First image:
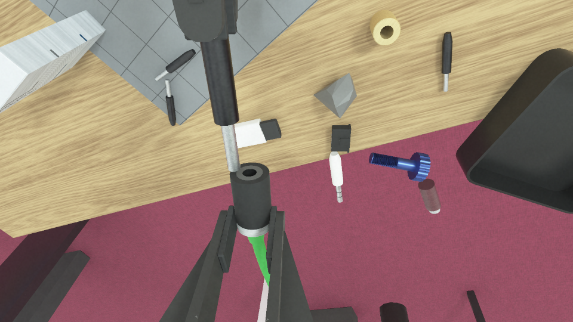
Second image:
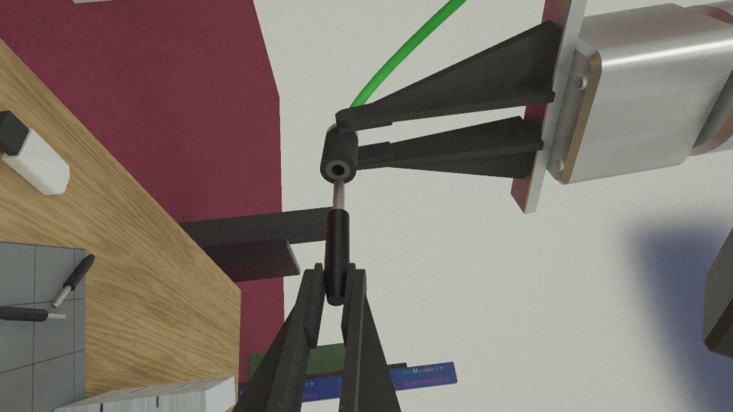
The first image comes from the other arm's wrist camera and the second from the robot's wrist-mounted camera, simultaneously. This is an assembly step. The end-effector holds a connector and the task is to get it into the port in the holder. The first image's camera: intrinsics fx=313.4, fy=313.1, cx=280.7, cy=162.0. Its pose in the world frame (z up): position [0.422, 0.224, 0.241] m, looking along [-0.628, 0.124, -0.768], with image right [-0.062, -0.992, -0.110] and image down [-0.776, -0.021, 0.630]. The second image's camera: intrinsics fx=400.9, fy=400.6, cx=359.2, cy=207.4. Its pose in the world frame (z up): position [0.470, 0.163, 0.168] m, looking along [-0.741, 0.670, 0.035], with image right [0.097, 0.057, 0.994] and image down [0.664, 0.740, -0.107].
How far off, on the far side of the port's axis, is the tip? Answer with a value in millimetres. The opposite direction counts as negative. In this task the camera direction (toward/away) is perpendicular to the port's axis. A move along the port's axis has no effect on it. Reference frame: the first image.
1.3

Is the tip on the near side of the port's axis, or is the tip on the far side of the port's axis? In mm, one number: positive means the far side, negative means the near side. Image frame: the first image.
1.3

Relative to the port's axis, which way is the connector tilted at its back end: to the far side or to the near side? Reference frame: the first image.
Near side

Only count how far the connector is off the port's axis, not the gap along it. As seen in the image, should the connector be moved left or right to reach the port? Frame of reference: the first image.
Right
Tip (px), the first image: [234, 169]
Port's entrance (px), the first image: [249, 172]
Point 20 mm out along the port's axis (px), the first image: [243, 115]
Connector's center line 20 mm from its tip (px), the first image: [225, 113]
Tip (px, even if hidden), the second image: [339, 183]
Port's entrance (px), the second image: [338, 170]
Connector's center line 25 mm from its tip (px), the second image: [337, 232]
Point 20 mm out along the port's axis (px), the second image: [333, 207]
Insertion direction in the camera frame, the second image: [0.03, -0.66, 0.75]
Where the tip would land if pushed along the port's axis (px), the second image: [339, 181]
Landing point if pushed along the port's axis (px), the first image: [234, 172]
